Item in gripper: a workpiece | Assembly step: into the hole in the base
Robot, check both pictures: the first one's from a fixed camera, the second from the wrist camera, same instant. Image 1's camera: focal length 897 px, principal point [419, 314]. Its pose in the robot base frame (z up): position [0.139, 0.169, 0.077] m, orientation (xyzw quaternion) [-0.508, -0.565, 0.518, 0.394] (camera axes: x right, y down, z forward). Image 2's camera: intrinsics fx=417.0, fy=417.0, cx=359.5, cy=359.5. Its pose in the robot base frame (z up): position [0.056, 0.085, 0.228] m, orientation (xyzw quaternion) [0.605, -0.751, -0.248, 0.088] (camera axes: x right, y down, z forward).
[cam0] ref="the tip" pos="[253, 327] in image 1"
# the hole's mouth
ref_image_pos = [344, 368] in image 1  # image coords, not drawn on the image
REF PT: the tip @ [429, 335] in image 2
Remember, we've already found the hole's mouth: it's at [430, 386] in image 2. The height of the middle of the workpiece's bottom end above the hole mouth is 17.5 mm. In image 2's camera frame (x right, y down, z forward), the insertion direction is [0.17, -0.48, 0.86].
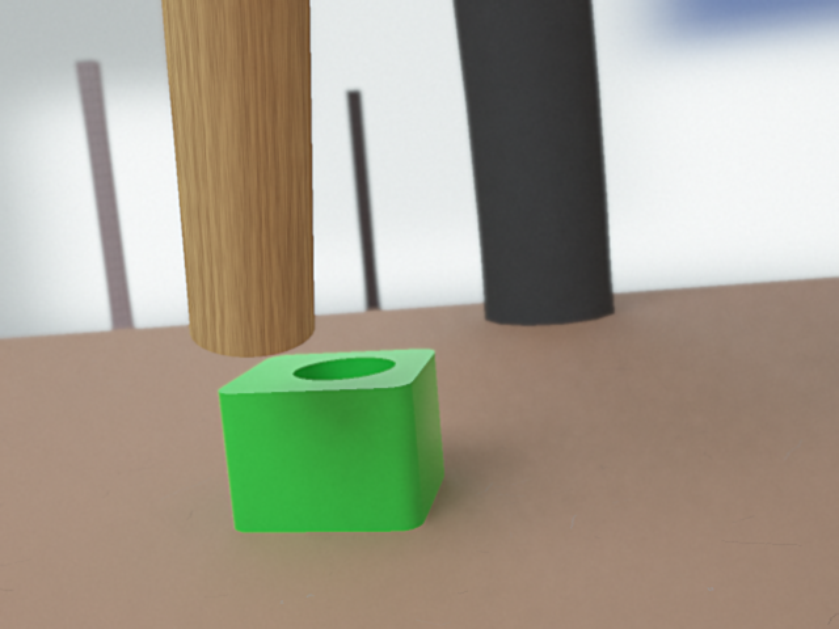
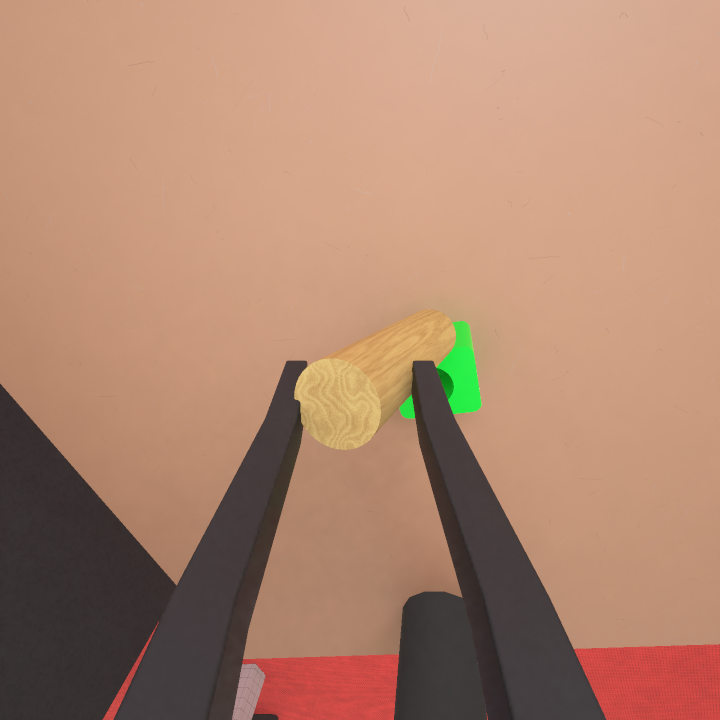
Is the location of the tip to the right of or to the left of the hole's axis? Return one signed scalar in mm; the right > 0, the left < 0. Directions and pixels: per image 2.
-2
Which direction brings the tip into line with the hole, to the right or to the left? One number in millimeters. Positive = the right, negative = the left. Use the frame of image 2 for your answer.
2
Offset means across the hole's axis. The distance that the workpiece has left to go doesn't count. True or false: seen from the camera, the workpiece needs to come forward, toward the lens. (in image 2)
False
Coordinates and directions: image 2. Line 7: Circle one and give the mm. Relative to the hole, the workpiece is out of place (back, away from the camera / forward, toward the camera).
Forward, toward the camera, 39 mm
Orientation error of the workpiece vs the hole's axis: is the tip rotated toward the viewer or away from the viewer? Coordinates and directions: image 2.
Away
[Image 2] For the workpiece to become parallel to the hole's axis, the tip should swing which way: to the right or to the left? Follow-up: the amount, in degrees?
Left, 13°
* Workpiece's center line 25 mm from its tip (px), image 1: [247, 207]
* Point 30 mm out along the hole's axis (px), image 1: [332, 244]
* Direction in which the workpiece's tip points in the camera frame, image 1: [-0.04, 0.89, 0.45]
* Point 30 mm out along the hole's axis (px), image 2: [429, 420]
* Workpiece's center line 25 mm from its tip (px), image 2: [414, 346]
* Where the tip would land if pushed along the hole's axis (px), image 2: [430, 320]
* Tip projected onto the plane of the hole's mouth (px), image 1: [262, 412]
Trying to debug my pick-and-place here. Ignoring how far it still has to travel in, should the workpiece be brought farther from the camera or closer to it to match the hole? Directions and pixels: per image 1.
Farther
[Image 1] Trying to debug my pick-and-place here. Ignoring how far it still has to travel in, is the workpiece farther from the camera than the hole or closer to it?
Closer
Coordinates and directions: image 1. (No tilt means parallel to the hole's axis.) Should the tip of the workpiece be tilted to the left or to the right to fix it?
The tip should be tilted to the right.
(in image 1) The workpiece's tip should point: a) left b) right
b
